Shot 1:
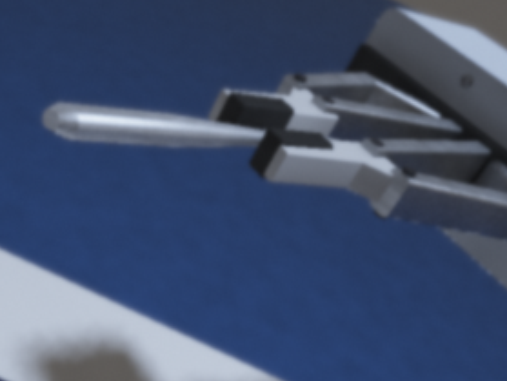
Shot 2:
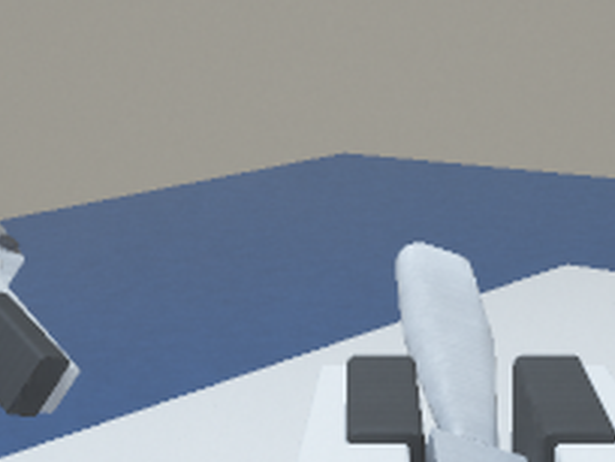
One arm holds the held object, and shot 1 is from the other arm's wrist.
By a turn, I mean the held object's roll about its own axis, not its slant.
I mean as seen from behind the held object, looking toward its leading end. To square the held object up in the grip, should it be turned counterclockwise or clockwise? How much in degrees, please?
Counterclockwise, 18.8°
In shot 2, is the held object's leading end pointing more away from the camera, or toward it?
Away
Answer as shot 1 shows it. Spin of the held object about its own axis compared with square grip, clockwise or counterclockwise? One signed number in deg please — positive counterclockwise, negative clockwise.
18.8
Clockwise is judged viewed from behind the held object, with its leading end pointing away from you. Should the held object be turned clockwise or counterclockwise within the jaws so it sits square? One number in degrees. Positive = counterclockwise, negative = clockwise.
18.8
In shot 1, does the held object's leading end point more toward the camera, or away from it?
Toward
